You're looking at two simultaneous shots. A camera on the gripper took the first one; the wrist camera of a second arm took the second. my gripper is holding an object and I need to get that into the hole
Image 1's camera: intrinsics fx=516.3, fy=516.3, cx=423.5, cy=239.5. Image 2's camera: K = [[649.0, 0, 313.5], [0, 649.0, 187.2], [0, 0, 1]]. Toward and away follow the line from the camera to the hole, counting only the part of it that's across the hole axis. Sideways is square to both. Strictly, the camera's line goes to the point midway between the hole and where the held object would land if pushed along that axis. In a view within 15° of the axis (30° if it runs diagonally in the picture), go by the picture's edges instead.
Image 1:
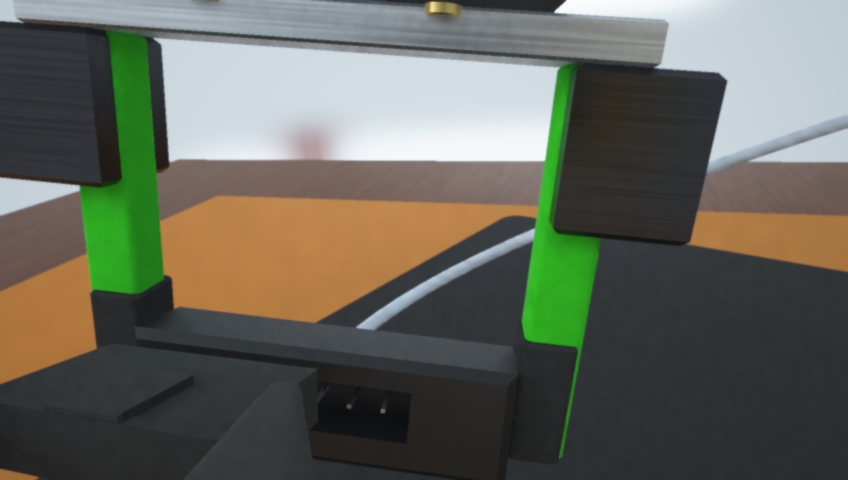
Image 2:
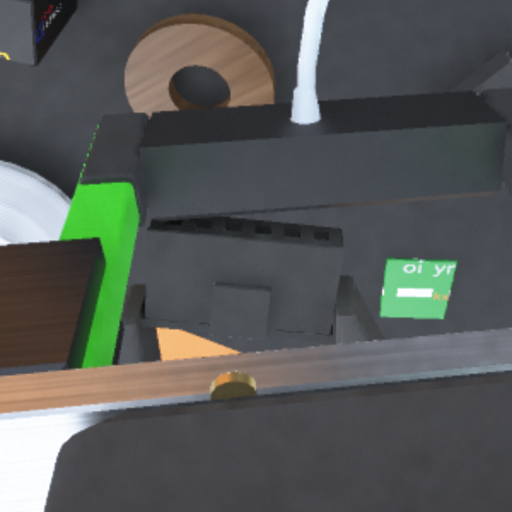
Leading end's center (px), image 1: (210, 379)
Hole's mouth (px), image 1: (296, 403)
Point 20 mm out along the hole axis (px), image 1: (244, 466)
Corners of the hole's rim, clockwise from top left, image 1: (188, 364), (411, 393), (406, 443), (186, 413)
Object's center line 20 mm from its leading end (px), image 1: (107, 438)
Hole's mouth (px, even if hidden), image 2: (309, 191)
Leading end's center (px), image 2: (248, 228)
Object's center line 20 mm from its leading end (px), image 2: (240, 308)
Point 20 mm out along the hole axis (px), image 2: (312, 273)
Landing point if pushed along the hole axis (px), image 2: (246, 206)
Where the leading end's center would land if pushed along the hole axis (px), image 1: (225, 368)
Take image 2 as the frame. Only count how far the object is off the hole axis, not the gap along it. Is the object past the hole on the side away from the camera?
No
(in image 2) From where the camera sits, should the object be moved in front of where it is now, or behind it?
behind
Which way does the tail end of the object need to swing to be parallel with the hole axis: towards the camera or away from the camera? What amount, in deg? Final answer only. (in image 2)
Towards, 1 degree
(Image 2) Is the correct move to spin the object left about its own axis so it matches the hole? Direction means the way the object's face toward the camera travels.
No
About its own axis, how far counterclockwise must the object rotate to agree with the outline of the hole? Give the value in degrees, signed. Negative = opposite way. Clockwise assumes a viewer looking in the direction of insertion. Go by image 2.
-4
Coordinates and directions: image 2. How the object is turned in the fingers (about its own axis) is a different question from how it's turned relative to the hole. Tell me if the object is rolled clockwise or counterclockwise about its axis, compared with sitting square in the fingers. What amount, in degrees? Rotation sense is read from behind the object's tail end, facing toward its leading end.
0 degrees
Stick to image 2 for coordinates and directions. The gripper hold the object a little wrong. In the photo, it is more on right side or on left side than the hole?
Left side
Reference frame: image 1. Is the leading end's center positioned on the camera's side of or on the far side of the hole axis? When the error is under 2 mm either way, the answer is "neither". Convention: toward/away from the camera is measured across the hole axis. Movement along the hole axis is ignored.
Far side
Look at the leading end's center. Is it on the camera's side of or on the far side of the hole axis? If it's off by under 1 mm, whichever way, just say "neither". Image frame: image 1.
Far side
